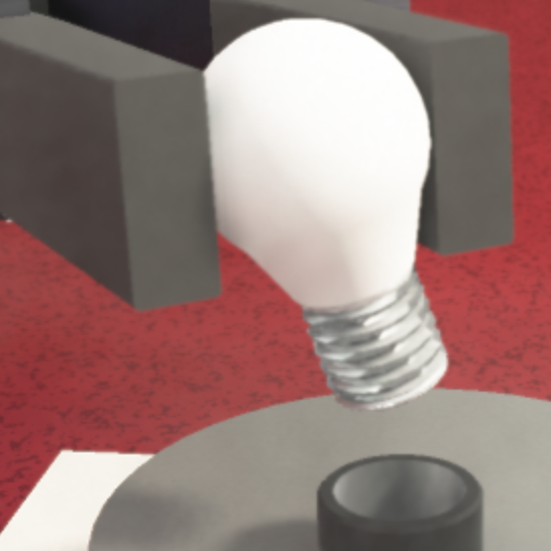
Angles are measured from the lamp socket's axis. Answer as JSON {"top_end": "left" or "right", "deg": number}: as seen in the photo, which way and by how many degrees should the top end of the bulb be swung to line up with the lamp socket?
{"top_end": "right", "deg": 16}

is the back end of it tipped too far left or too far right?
left

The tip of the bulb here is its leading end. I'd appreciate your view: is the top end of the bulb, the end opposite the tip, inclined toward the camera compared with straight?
Yes

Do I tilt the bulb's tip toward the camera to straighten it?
Yes.

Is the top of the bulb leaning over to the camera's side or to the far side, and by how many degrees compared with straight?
To the camera's side, 7 degrees.

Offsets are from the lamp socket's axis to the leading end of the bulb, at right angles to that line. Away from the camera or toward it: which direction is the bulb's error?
Away from the camera.

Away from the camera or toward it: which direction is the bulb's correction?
Toward the camera.

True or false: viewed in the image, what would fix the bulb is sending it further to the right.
True

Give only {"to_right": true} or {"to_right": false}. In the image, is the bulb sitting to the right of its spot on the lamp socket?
{"to_right": false}

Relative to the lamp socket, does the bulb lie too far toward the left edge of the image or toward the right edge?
It lies too far toward the left edge.
